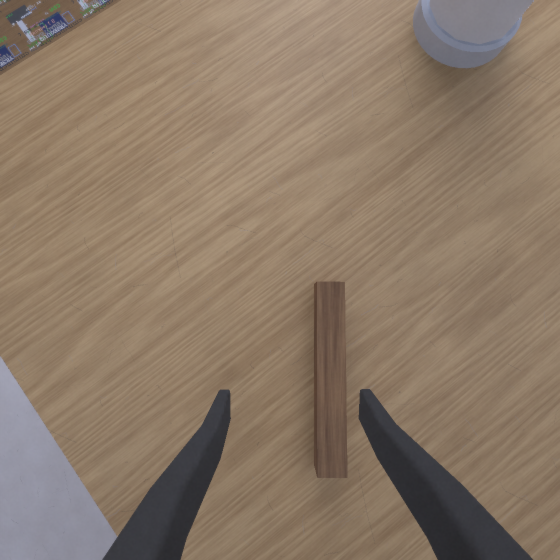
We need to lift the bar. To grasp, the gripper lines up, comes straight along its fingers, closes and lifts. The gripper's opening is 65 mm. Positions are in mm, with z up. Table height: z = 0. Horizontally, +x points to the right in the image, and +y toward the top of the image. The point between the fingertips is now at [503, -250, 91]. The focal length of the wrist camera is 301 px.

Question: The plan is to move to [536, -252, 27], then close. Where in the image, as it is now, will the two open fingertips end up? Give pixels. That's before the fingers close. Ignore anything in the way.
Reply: [289, 382] and [379, 381]

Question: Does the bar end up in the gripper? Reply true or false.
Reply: false

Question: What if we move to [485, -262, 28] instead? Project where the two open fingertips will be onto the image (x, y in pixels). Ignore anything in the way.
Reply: [217, 396] and [309, 395]

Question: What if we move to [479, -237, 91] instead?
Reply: [183, 379] and [311, 378]

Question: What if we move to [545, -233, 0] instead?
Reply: [298, 349] and [378, 349]

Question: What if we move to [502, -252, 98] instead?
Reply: [224, 413] and [359, 413]

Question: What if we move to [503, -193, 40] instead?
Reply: [243, 298] and [336, 298]

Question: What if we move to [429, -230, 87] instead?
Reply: [89, 363] and [214, 362]

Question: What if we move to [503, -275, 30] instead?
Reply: [242, 417] and [336, 416]

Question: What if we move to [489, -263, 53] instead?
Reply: [216, 408] and [320, 408]
